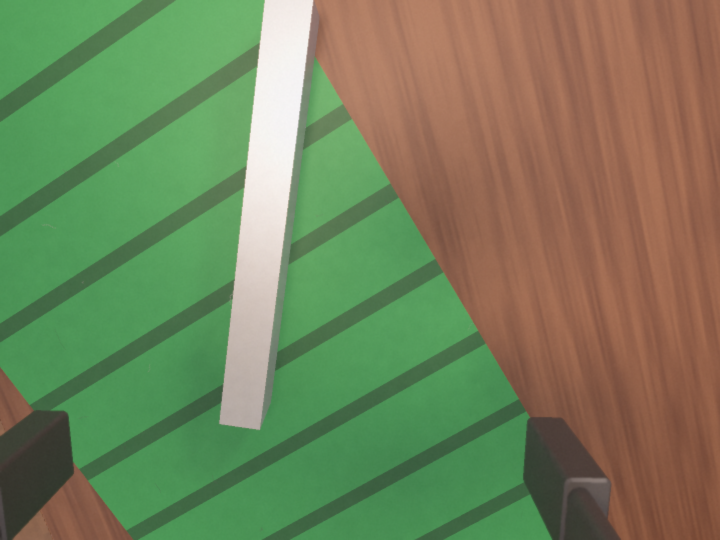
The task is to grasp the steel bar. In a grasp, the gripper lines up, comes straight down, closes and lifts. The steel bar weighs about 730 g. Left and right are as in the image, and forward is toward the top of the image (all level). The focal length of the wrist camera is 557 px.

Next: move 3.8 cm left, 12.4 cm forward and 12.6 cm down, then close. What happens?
It swings in the fingers, since they grip too far from its center of mass.

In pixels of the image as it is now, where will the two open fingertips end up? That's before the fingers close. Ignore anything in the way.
(110, 14) and (365, 15)
